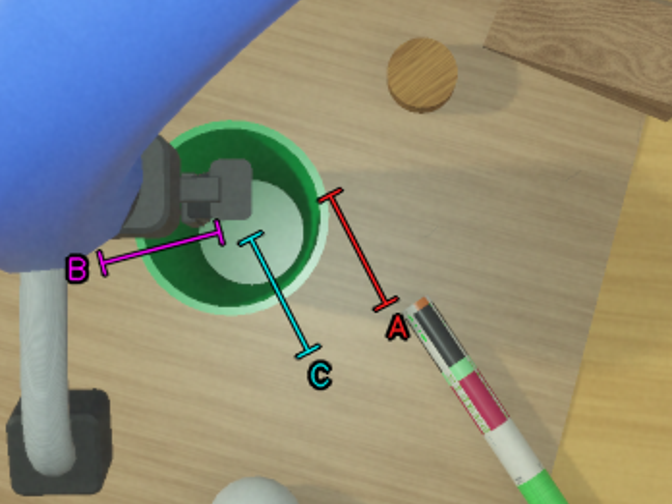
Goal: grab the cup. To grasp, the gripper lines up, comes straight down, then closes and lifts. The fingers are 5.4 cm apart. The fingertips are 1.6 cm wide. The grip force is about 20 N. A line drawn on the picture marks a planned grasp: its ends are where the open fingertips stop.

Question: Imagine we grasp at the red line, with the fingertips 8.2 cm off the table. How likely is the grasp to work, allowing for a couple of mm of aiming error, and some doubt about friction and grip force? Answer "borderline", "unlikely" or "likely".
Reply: unlikely
